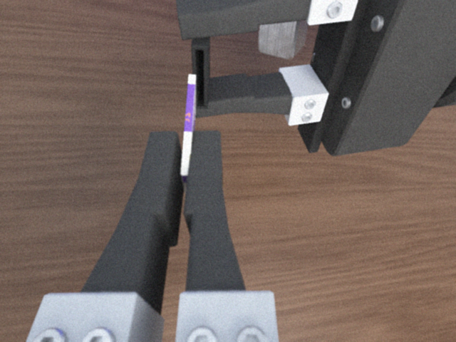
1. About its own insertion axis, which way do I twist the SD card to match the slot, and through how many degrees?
Counterclockwise, through 4 degrees.
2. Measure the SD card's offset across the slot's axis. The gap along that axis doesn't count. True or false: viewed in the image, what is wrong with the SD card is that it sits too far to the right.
False
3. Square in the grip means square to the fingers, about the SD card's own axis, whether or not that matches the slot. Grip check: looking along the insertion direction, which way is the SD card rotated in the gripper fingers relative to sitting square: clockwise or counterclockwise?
Clockwise
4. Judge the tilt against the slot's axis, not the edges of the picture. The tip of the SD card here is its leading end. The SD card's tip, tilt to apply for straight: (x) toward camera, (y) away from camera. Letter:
y
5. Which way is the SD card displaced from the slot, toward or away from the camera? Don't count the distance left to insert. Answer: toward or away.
toward
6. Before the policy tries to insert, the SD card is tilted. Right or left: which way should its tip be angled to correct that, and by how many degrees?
Right, 2 degrees
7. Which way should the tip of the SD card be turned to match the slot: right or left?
Right
